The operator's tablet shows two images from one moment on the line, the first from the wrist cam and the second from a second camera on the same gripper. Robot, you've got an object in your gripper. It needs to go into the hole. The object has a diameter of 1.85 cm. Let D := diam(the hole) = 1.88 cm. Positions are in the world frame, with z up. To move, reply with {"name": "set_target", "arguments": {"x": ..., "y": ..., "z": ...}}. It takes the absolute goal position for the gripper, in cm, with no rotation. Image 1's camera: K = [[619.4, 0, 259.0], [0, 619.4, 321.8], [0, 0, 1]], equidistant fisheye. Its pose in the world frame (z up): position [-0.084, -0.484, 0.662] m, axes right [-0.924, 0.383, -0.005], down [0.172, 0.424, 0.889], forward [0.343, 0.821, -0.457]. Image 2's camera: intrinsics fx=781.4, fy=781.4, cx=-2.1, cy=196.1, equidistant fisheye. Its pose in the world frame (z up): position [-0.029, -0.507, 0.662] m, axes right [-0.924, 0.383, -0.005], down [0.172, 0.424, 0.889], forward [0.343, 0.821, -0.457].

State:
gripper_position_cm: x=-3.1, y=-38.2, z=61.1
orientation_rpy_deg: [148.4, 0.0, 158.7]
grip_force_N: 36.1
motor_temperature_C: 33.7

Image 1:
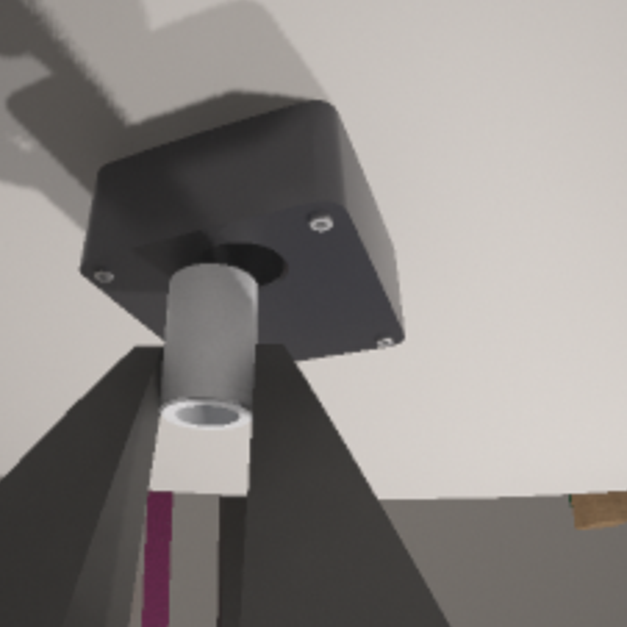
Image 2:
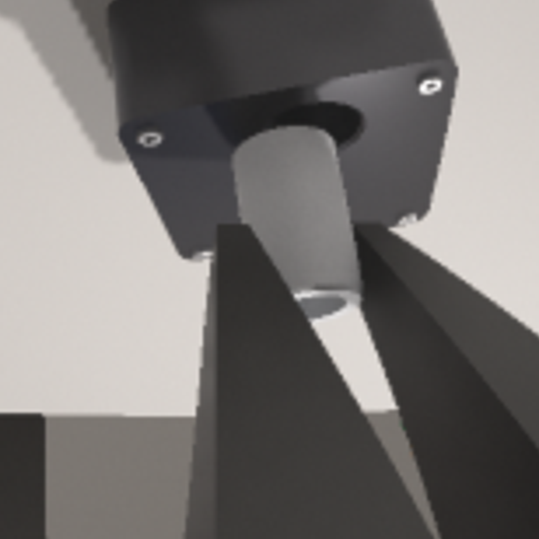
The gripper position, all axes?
x=-3.1, y=-38.2, z=61.1
